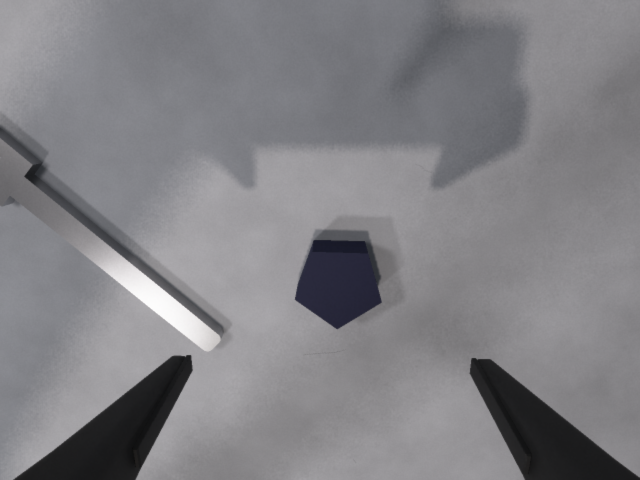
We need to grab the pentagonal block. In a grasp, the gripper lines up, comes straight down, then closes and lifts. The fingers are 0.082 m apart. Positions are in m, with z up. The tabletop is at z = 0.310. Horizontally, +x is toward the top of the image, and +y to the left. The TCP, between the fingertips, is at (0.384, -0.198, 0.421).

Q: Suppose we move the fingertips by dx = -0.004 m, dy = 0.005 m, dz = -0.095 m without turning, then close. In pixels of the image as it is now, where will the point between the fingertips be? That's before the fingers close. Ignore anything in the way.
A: (321, 263)

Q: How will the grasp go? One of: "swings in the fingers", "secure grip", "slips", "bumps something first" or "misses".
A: secure grip

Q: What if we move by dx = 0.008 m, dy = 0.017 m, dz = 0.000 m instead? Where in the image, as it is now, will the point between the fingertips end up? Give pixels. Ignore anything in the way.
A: (273, 337)

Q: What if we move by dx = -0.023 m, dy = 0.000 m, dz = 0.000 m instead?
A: (329, 427)

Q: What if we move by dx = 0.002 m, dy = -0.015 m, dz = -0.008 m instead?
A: (379, 344)

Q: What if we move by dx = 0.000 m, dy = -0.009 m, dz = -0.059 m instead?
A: (351, 284)

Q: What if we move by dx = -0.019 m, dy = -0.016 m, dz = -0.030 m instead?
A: (372, 361)

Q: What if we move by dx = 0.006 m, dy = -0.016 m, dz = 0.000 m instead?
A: (385, 347)

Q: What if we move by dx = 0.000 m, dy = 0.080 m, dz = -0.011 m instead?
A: (82, 341)
